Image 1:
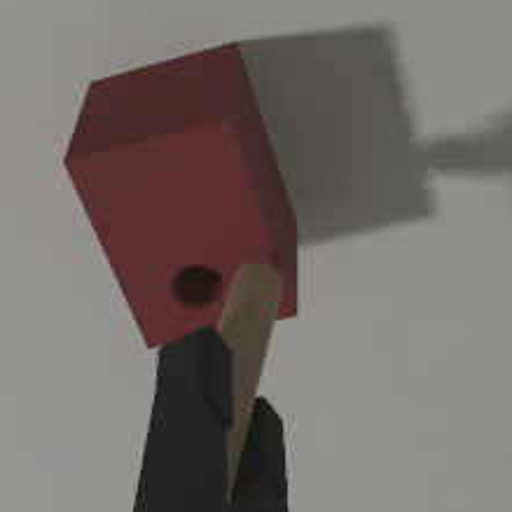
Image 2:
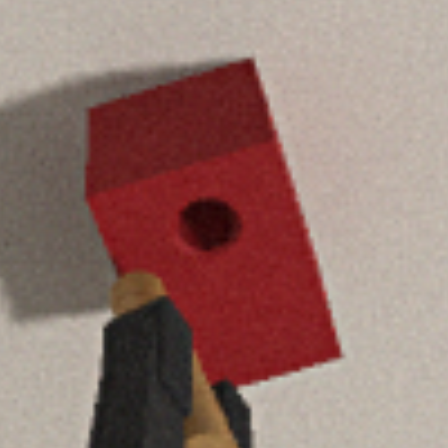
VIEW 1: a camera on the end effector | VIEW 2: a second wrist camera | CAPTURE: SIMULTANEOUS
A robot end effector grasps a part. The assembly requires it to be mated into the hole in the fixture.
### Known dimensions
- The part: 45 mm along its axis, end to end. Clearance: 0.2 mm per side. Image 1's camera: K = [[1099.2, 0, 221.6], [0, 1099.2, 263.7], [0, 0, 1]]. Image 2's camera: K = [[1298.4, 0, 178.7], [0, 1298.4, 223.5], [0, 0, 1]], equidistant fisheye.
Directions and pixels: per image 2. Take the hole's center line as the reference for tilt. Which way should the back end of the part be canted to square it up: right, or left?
It should be canted left.
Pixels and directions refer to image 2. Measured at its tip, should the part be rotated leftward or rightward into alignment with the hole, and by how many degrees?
Rightward, 10°
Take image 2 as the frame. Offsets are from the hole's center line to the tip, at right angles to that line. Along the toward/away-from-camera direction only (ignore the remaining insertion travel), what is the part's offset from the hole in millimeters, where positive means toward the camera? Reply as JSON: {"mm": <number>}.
{"mm": -6.5}
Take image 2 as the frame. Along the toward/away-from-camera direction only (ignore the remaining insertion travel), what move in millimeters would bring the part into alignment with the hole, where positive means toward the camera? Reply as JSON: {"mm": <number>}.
{"mm": 6.5}
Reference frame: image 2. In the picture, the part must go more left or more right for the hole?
More right
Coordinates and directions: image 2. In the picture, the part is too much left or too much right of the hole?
Too much left
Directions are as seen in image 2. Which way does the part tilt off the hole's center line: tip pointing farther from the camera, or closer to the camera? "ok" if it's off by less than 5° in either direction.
Farther
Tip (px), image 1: (258, 281)
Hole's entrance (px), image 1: (199, 288)
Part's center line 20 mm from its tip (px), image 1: (235, 366)
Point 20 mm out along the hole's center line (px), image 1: (191, 359)
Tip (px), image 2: (137, 297)
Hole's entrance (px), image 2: (206, 227)
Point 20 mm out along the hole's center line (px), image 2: (216, 301)
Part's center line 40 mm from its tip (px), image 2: (196, 442)
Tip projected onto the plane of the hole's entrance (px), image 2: (136, 270)
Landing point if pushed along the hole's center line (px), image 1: (259, 256)
